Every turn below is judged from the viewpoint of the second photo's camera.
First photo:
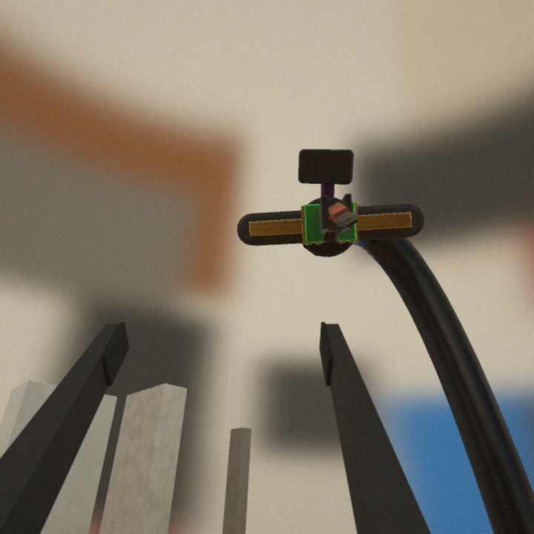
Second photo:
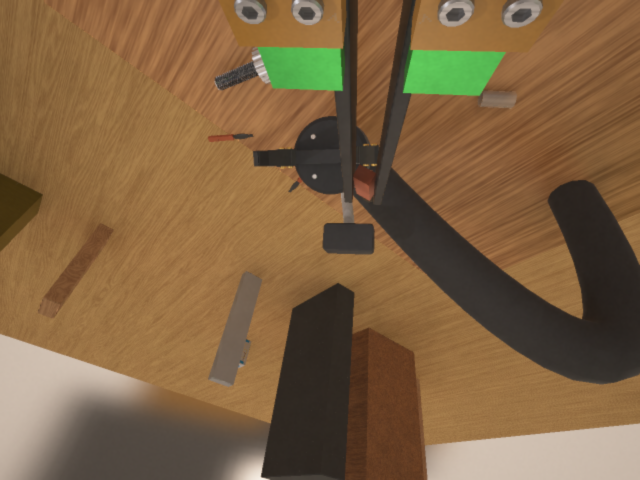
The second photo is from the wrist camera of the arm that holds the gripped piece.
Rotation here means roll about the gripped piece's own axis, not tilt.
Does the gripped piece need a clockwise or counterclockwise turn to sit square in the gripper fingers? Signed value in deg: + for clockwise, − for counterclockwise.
-26

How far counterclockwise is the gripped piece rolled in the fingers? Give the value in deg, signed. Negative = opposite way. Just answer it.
-26

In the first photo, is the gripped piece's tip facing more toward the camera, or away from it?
Toward
